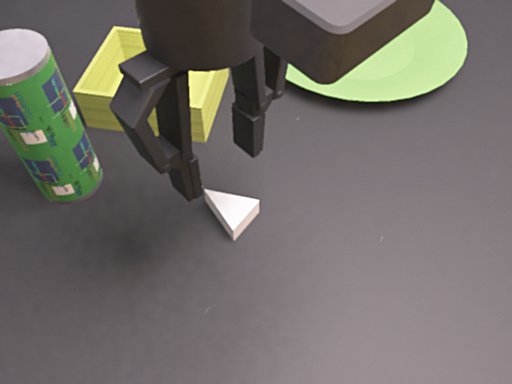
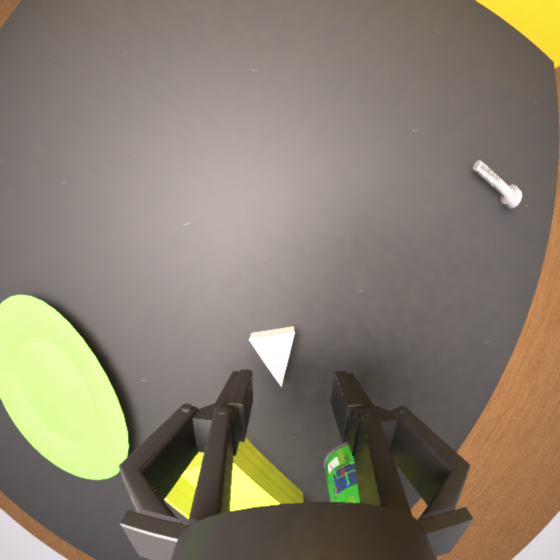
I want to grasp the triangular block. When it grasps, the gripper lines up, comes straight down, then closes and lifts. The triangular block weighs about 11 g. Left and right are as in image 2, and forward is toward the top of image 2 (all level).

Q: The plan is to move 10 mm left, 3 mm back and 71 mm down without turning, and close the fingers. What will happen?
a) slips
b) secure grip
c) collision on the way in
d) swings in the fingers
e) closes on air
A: b
